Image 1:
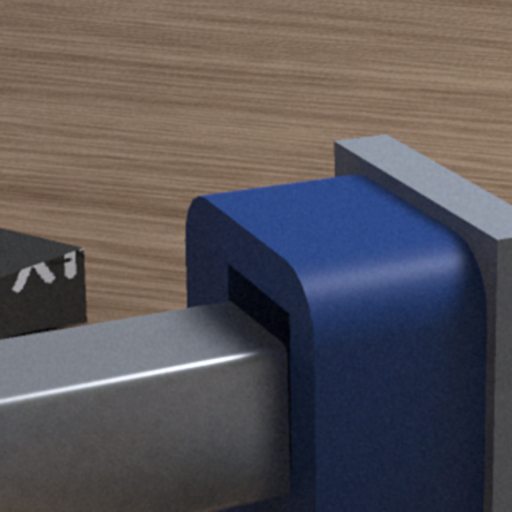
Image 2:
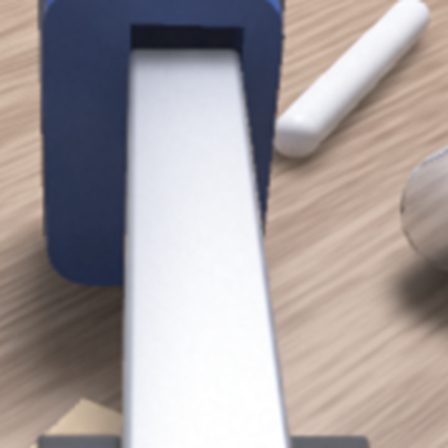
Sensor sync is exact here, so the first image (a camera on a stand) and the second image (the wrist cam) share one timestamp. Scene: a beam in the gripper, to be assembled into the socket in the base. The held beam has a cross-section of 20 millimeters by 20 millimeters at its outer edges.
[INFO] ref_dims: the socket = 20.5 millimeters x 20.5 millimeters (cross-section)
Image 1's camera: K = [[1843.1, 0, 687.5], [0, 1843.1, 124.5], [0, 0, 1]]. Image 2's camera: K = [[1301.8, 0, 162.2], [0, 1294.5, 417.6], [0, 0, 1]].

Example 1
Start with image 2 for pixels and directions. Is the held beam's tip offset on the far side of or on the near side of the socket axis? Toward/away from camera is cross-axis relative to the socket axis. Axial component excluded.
far side
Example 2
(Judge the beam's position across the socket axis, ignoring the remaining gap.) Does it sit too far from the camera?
Yes.
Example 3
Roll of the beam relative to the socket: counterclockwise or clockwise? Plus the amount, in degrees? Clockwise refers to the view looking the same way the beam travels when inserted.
1.3° counterclockwise
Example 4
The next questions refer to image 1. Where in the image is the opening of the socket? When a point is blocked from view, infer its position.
(258, 363)
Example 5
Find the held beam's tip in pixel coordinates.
(257, 396)
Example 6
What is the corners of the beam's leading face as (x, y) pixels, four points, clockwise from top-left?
(226, 297), (286, 346), (290, 498), (231, 441)
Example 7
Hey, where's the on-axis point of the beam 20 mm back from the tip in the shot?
(99, 428)
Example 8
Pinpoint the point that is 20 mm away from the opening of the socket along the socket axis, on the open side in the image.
(99, 394)
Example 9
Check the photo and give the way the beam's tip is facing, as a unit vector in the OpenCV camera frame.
[0.83, -0.11, 0.55]
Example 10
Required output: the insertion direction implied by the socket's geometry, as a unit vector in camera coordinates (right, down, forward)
[0.83, -0.11, 0.55]
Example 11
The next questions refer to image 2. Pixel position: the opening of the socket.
(185, 78)
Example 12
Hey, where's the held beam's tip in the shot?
(183, 100)
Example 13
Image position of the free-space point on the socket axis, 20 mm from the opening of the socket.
(187, 128)
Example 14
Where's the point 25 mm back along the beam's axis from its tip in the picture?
(186, 165)
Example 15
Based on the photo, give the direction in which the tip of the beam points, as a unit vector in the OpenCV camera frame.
[-0.01, -0.64, 0.77]
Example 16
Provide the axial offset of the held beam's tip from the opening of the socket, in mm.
0.1
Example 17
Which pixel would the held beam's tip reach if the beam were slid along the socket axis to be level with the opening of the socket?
(183, 100)
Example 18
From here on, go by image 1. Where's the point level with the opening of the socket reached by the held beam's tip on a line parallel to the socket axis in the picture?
(258, 395)
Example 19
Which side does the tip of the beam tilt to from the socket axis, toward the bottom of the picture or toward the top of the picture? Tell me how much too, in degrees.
0.0°
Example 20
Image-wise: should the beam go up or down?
Up
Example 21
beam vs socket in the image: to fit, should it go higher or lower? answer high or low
high
